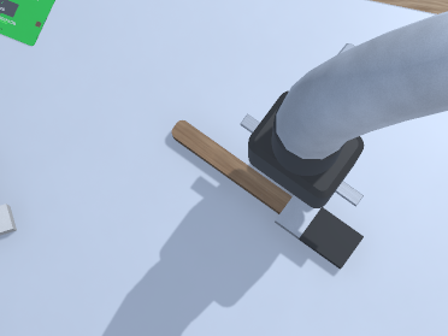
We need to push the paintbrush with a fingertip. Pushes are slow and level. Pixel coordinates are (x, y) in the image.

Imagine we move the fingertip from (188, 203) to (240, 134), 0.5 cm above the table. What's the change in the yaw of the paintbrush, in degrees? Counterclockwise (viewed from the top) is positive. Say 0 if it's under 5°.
-24
